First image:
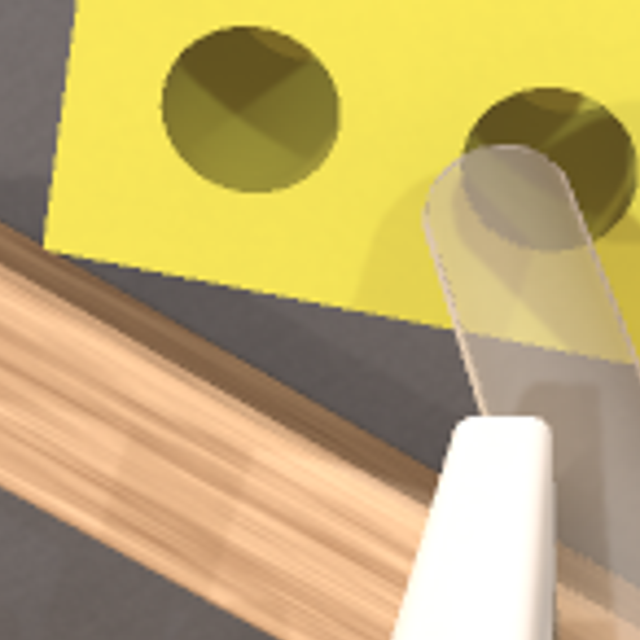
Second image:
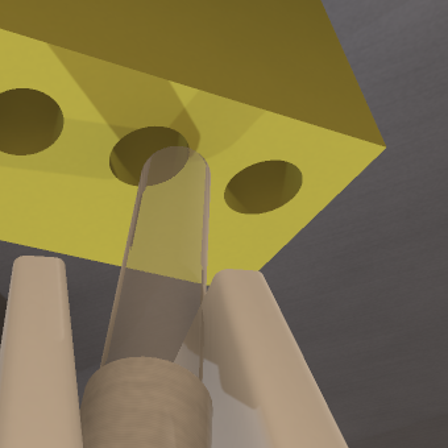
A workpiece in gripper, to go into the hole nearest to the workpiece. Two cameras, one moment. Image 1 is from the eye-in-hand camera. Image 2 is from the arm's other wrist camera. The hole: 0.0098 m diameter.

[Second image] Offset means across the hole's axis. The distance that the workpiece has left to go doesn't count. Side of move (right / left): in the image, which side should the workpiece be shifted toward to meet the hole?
Left

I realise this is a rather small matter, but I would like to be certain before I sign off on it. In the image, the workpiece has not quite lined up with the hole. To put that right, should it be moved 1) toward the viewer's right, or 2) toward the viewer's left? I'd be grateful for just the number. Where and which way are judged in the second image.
2

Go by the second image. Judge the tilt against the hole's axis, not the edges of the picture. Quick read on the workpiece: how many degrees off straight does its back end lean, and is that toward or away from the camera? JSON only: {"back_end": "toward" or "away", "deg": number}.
{"back_end": "toward", "deg": 21}

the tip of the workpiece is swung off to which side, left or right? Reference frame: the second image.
right

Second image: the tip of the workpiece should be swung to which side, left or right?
left
